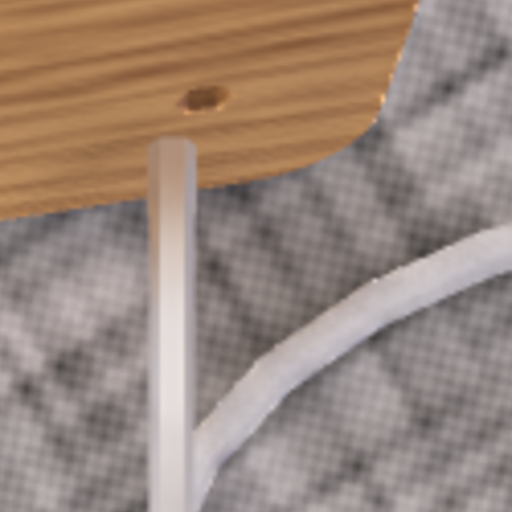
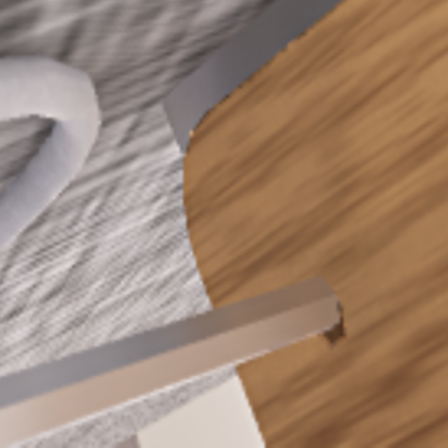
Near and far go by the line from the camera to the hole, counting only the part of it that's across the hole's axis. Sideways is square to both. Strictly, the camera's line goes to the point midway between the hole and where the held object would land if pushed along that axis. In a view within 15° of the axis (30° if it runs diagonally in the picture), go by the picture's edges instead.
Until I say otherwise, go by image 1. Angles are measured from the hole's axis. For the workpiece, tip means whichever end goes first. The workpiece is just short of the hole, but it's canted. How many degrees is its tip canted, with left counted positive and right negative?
-8.6°
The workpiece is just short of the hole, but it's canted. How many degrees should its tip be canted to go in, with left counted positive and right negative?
+8.6°
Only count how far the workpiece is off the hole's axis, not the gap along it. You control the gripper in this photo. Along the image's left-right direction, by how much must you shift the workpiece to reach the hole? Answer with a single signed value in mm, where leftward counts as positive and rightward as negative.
-3.1 mm
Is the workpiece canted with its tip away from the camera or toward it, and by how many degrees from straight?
Tip toward the camera, 2.5°
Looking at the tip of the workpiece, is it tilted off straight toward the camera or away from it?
Toward
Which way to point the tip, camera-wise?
Away from the camera.
